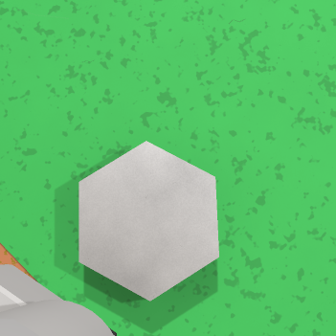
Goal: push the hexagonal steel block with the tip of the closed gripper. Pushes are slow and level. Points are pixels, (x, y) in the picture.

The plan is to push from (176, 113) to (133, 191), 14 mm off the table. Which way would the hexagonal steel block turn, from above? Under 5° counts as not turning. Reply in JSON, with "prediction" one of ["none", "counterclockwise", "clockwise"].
{"prediction": "counterclockwise"}

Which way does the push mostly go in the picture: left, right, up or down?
down
